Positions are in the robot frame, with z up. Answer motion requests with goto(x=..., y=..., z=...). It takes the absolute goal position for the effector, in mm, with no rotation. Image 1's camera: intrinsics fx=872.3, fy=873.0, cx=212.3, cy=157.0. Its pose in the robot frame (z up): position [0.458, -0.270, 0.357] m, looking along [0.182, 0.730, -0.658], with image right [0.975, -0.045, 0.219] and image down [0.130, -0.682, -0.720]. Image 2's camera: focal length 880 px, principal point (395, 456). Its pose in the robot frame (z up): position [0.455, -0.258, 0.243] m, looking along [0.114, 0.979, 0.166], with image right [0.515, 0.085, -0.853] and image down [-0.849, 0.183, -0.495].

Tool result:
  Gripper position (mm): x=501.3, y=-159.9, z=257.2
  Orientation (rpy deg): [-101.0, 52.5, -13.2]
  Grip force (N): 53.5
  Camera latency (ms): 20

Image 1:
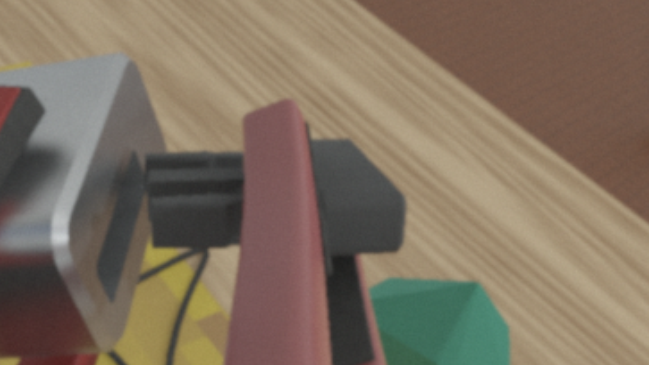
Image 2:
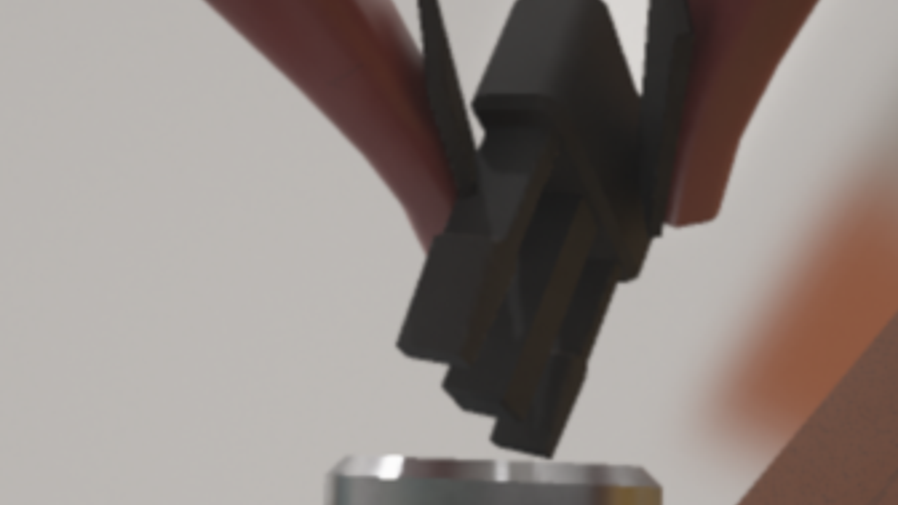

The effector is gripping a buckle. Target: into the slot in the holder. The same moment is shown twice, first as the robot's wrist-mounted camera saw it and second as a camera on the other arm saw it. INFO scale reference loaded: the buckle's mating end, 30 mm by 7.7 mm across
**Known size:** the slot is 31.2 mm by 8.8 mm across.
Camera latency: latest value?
20 ms

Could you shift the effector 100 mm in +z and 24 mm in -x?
goto(x=477.3, y=-159.9, z=357.2)
